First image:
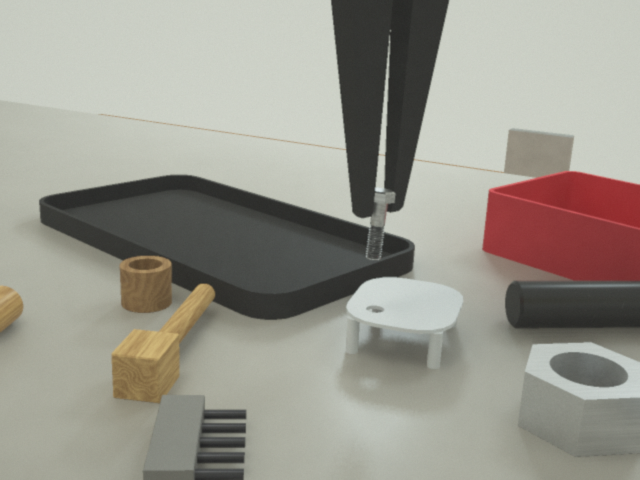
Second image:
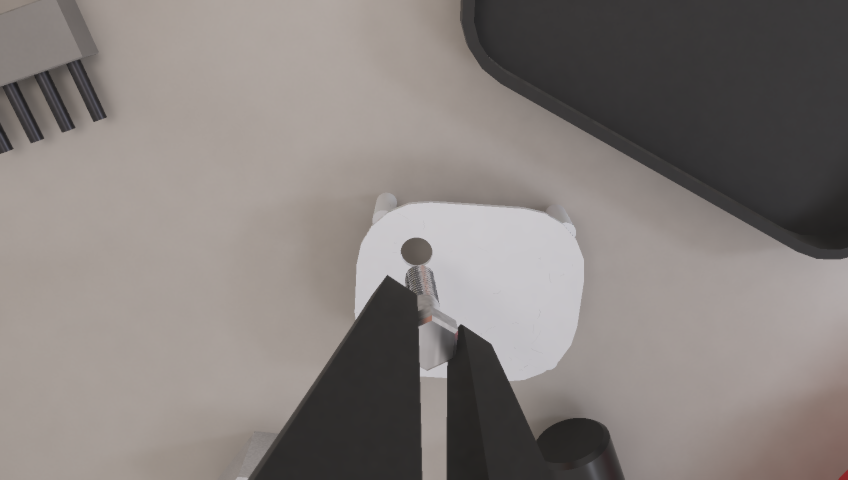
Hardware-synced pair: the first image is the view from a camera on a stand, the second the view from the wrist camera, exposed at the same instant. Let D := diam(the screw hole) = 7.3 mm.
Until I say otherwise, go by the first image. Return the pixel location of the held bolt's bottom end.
[373, 258]
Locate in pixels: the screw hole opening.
[375, 309]
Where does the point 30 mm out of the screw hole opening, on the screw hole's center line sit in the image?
[380, 237]
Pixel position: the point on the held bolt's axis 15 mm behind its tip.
[377, 220]
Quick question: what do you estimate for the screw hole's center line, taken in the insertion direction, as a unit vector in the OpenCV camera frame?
[-0.04, 0.95, 0.30]
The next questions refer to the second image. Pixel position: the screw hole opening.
[416, 252]
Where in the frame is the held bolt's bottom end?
[419, 277]
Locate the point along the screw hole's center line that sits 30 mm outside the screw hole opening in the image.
[414, 306]
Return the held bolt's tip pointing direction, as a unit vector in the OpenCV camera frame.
[-0.08, -0.38, 0.92]
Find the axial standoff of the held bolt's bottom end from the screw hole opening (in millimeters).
20.9
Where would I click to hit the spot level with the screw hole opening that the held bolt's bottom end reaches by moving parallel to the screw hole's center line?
[420, 242]
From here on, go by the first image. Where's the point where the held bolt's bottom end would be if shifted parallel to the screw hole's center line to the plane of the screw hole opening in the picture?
[369, 307]
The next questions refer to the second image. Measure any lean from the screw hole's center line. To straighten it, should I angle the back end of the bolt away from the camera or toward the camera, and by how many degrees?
Toward the camera, 2.8 degrees
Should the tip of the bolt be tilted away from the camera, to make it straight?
Yes
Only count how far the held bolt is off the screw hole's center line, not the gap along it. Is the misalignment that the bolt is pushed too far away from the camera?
No
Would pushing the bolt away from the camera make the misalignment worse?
No
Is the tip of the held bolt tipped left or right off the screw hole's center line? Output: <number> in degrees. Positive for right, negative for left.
-4.4
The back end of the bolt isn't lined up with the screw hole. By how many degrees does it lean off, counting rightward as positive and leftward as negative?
+4.4°
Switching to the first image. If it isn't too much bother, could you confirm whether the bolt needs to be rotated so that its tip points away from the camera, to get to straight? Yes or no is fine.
Yes
